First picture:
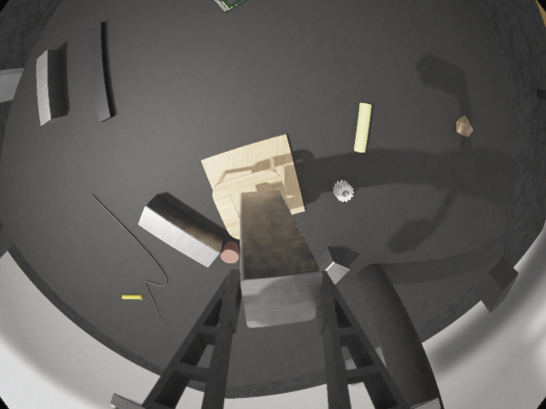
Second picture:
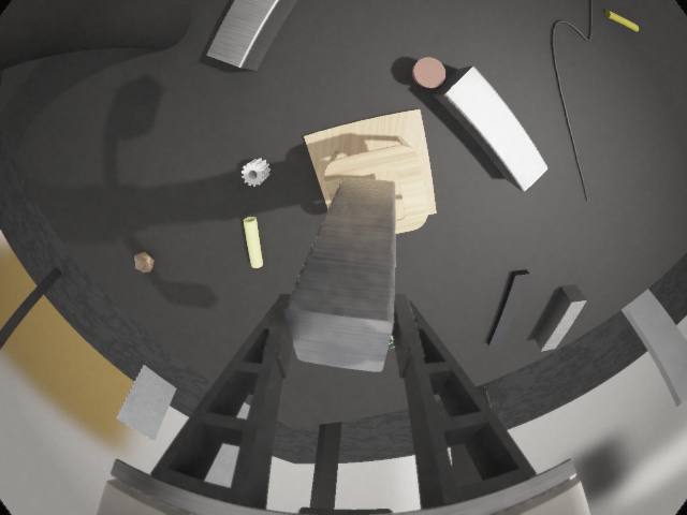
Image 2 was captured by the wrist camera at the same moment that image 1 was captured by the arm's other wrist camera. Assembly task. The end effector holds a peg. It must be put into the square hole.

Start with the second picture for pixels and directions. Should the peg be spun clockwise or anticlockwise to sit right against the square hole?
anticlockwise

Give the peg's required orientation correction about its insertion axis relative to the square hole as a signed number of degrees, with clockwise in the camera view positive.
-15°

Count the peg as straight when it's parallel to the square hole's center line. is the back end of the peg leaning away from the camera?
yes

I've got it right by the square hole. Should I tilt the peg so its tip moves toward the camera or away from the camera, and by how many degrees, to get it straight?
Tip away from the camera, 4°

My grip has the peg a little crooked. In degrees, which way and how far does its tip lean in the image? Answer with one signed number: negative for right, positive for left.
-6°

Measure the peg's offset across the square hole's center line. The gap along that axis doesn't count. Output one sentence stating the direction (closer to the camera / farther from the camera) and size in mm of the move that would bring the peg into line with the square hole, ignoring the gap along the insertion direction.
Move it 1 mm farther from the camera.

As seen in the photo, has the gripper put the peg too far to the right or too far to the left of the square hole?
It has put it too far to the left.
